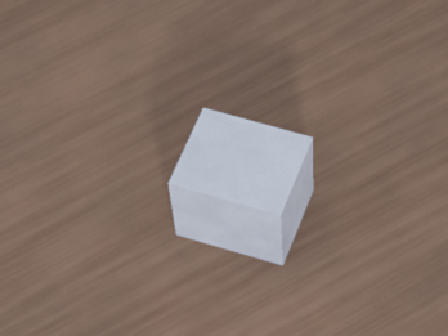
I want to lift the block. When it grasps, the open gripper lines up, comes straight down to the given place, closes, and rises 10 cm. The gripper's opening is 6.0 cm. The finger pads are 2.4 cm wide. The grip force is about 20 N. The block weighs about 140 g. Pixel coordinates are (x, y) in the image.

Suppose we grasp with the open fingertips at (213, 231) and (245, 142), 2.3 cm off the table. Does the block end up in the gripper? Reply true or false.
true
